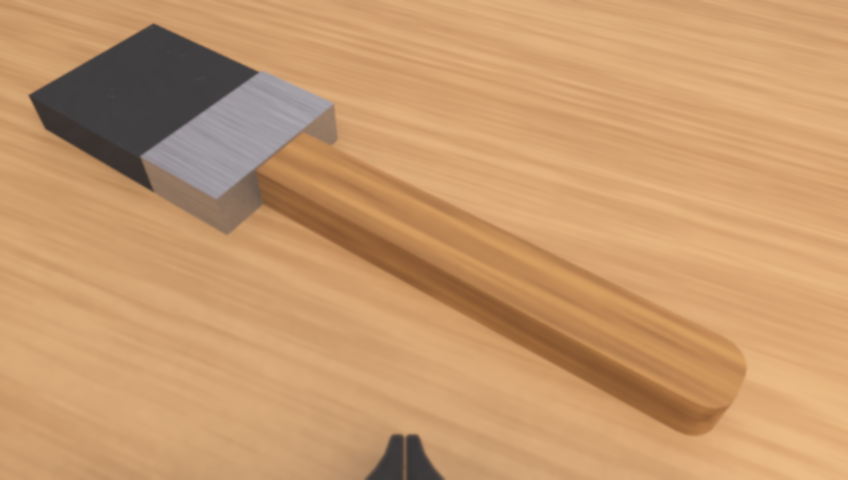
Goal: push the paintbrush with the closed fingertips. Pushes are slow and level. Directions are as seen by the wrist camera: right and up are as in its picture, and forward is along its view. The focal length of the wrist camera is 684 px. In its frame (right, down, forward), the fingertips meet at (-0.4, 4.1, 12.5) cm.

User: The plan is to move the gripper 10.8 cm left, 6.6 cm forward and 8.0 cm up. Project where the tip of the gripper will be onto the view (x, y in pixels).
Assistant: (24, 101)

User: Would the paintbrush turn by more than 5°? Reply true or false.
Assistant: false
